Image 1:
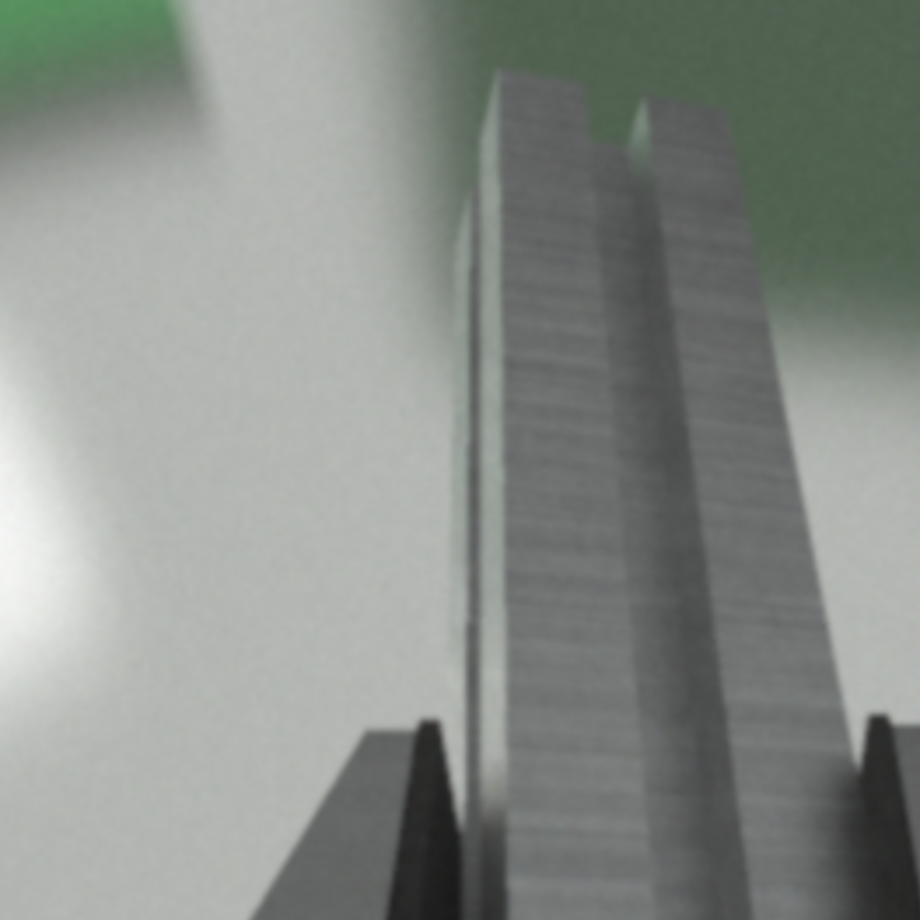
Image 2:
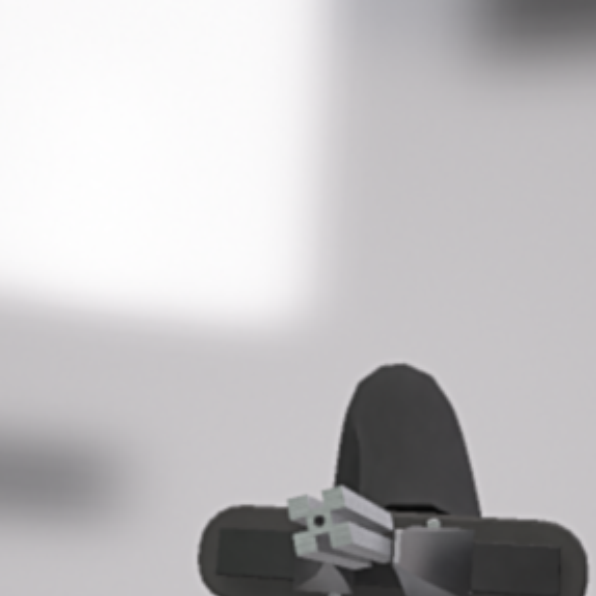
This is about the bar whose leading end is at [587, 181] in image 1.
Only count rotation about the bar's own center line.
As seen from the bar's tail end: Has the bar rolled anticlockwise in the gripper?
no
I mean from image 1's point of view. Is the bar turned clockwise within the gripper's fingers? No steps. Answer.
yes
